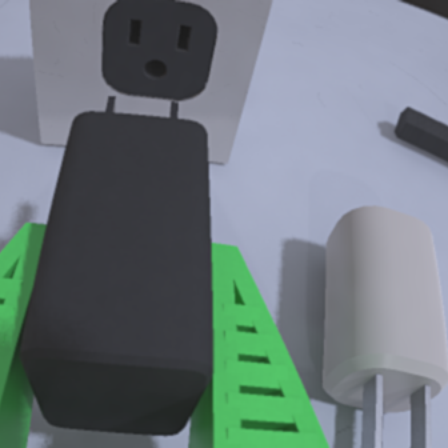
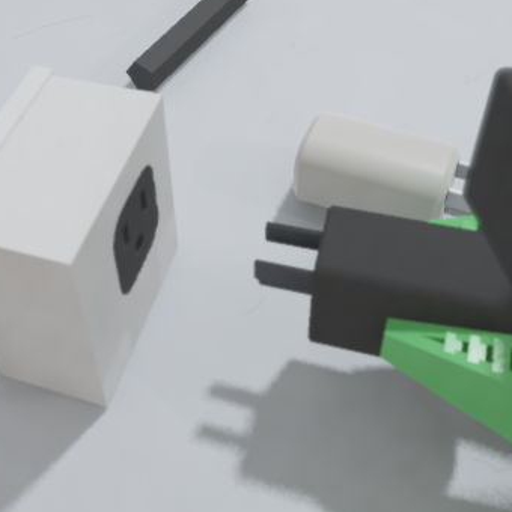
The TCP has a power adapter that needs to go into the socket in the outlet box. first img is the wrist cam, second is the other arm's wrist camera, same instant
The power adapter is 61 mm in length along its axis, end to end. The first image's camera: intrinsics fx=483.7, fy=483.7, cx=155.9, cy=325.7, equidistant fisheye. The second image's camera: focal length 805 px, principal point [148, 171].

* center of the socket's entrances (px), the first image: [157, 51]
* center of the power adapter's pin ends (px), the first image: [140, 128]
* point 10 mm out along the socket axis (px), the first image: [154, 70]
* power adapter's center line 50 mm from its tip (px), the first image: [120, 337]
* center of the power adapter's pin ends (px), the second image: [259, 262]
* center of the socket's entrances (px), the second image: [137, 230]
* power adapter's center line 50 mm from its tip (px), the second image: [463, 302]
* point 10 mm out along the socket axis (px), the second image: [172, 238]
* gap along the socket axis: 35 mm
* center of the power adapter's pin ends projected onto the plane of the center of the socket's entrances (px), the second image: [136, 233]
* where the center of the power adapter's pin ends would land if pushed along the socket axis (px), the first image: [153, 51]
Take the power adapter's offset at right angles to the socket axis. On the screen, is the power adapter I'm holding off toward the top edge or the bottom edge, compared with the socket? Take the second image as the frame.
bottom
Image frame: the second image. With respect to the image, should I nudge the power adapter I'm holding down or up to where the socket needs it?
up
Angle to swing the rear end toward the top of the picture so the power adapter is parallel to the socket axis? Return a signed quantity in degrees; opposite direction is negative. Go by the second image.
-2
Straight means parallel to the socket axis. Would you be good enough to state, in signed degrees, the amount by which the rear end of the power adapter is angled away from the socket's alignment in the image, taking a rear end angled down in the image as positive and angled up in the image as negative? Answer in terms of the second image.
-2°
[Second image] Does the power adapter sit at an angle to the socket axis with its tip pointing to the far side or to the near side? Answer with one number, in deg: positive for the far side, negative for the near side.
-1
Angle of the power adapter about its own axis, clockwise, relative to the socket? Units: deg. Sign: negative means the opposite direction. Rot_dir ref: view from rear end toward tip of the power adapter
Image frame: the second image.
0
